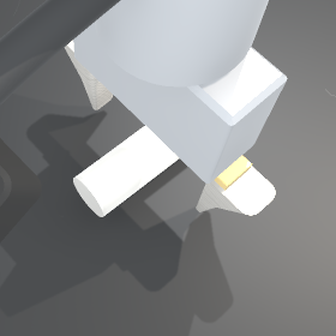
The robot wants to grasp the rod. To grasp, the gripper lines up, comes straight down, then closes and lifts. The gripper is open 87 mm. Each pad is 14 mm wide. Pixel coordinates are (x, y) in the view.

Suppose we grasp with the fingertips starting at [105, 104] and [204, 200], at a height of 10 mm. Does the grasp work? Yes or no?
Yes
